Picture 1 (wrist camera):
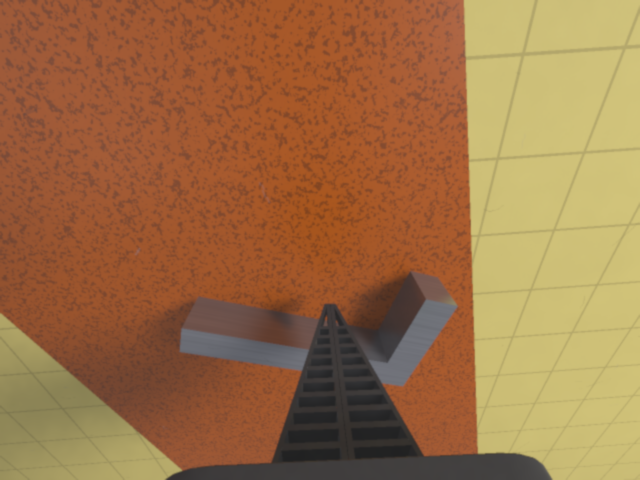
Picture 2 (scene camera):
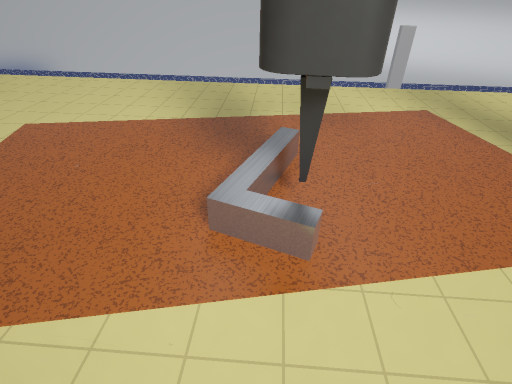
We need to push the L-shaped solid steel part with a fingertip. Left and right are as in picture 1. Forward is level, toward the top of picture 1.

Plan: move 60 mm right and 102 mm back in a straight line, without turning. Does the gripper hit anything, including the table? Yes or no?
Yes
